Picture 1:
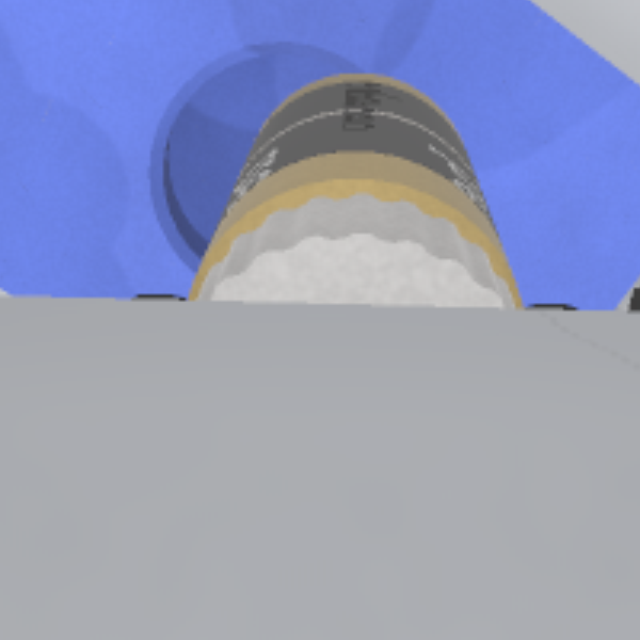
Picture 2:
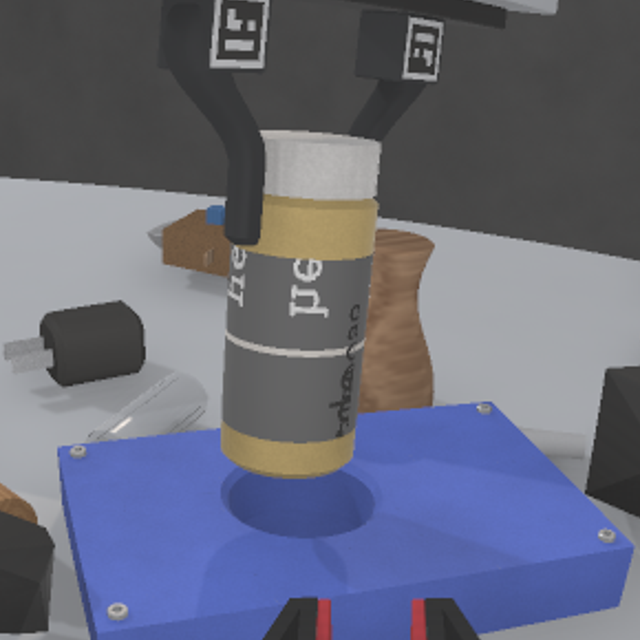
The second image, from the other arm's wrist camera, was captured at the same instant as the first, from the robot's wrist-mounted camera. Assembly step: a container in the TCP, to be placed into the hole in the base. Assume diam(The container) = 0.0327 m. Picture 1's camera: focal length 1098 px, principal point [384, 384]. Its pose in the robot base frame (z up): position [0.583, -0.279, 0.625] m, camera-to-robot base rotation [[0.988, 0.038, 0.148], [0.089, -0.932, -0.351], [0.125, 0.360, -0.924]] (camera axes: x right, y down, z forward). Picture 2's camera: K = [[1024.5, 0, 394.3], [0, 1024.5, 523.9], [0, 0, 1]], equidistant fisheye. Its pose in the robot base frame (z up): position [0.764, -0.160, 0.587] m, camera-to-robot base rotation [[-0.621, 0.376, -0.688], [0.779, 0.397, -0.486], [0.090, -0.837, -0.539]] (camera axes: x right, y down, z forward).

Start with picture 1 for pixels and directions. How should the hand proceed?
Swing the container's tail end 6° right and 3° up in the image, pivoting on its leading end. Move the container 0.0103 m left and 0.0023 m down in the image. Then guide it straight in.
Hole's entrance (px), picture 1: [284, 180]
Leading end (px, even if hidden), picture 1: [359, 184]
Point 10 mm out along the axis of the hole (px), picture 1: [287, 193]
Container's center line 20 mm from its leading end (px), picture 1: [358, 222]
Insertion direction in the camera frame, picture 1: [-0.12, -0.36, 0.92]
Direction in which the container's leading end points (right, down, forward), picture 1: [-0.01, -0.41, 0.91]
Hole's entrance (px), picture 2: [301, 492]
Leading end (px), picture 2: [286, 455]
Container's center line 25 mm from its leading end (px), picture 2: [293, 357]
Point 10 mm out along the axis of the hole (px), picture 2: [303, 459]
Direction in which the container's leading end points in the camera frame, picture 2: [-0.11, 0.90, 0.43]
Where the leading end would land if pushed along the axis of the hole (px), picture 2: [284, 511]
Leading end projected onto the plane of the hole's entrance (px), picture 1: [348, 164]
